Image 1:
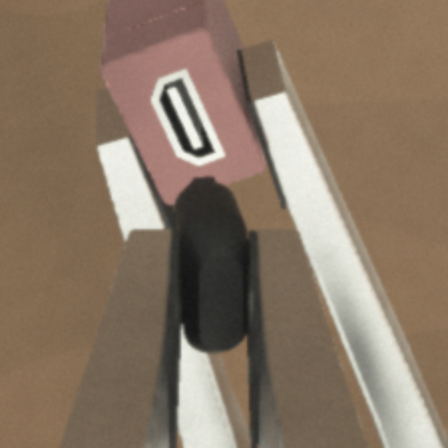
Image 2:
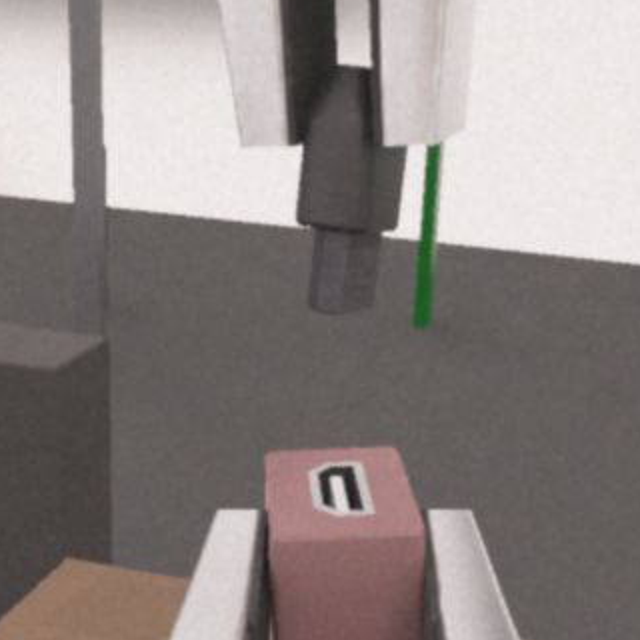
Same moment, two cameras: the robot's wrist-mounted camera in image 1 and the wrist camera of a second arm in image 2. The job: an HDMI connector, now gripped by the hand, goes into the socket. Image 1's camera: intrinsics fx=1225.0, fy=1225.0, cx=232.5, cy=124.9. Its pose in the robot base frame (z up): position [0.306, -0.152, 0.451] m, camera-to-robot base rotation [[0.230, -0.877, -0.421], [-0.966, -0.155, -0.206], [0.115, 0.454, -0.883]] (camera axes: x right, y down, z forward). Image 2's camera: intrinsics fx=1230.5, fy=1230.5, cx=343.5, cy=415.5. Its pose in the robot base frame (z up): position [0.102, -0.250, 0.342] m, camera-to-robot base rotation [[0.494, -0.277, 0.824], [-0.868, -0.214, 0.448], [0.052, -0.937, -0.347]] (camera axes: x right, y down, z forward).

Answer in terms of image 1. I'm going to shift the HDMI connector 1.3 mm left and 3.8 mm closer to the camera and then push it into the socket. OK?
No. Swing the HDMI connector's tail end 4.8 deg left and 10.0 deg farther from the camera, pivoting on its tip. Turn it 22.0 deg counterclockwise, as seen from its tail end. Then make that move, and guide it straight in.
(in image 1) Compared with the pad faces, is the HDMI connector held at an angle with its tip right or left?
Left
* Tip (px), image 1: x=198, y=223
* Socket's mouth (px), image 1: x=185, y=120
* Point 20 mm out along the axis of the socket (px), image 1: x=187, y=185
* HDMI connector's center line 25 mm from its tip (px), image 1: x=219, y=300
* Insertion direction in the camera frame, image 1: [-0.05, -0.47, 0.88]
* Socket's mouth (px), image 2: x=339, y=488
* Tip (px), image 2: x=338, y=307
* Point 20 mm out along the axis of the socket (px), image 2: x=337, y=331
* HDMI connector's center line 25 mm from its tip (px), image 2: x=364, y=81
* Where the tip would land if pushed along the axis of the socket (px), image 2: x=341, y=501
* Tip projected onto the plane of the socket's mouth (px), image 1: x=194, y=142
